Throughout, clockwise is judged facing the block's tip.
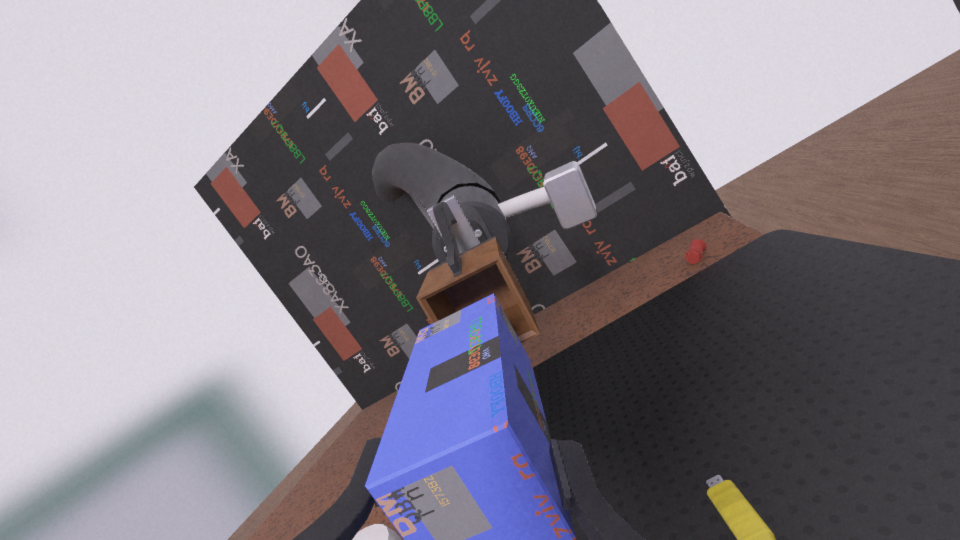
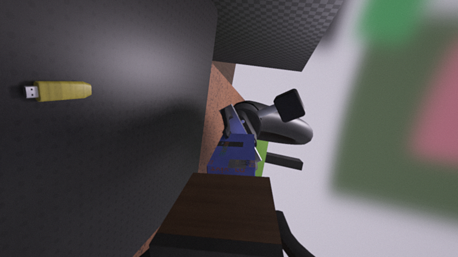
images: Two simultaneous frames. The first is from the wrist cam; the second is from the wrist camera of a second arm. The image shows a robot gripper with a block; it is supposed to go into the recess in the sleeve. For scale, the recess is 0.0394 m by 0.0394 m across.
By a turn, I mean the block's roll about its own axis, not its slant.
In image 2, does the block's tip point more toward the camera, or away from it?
Toward
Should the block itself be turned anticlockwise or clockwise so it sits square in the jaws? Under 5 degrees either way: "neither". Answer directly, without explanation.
Anticlockwise
